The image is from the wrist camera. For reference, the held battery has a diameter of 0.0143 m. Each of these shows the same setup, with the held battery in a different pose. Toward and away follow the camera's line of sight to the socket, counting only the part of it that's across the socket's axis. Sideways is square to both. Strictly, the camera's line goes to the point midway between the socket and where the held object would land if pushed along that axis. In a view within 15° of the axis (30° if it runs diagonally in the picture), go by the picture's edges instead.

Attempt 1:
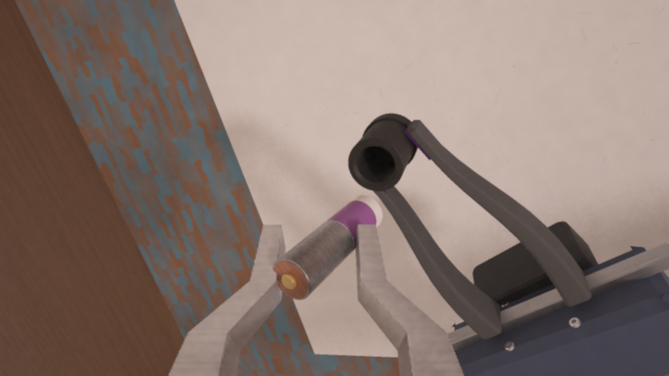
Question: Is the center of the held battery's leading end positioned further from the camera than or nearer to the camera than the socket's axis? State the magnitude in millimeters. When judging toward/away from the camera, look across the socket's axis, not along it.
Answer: Further, 9 mm
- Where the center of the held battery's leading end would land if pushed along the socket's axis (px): (378, 190)

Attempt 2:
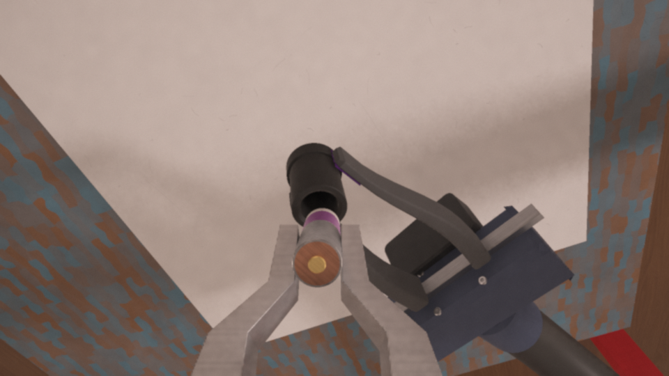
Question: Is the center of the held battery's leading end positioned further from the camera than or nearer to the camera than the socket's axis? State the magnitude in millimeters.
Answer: 0 mm
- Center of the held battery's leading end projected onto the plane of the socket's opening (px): (319, 208)

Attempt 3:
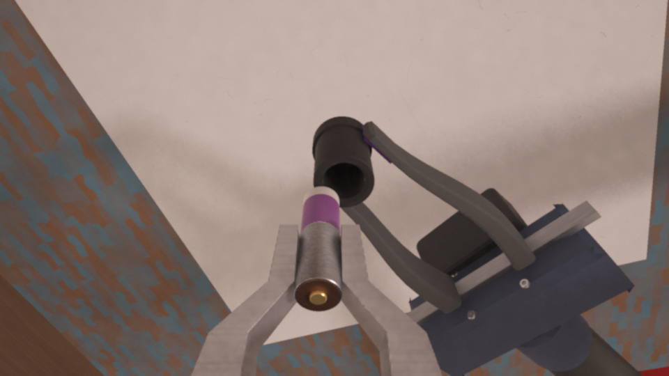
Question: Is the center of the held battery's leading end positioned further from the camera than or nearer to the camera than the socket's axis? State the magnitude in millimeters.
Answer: Further, 7 mm
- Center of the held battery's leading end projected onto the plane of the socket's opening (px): (321, 197)

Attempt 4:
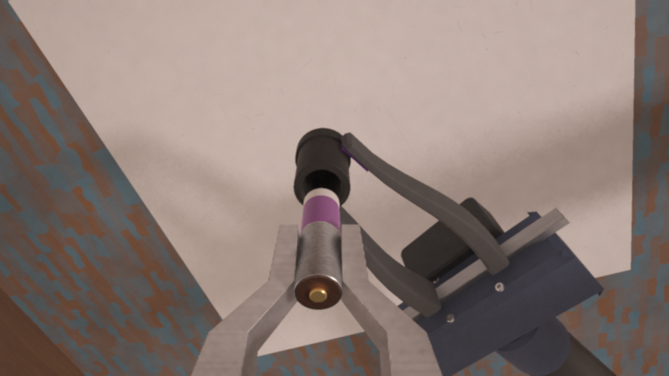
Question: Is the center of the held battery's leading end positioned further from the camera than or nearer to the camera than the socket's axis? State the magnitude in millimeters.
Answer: 0 mm
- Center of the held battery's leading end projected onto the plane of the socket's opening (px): (322, 188)
